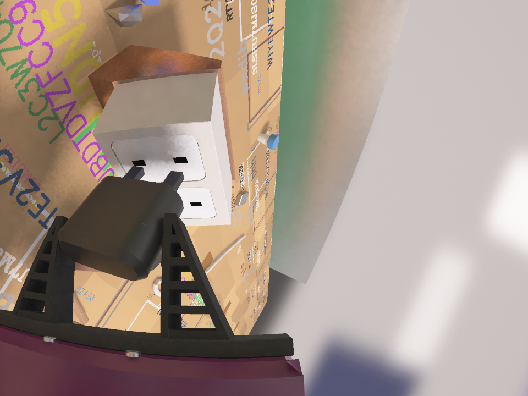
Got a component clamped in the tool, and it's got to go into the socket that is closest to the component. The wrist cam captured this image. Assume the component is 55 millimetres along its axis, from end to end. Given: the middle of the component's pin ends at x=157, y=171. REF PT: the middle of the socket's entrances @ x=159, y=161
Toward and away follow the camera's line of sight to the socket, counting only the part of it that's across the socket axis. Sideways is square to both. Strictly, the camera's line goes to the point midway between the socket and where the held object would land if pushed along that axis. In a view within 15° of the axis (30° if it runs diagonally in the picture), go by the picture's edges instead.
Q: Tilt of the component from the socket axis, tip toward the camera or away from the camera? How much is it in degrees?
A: Away, 9°

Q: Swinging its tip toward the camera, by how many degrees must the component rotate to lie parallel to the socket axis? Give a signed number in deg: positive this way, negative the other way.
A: 9

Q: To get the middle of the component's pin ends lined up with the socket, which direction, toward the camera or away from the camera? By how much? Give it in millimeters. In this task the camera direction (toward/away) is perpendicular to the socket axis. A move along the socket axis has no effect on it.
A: Toward, 1.0 mm

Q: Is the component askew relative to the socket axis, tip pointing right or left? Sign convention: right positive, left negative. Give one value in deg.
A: 19

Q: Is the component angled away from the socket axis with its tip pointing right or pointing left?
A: Right

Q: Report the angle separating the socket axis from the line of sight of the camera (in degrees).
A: 51°

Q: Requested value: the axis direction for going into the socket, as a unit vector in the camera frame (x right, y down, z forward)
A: [-0.04, -0.84, 0.55]

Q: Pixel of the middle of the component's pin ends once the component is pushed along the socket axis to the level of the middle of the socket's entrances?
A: x=159, y=163
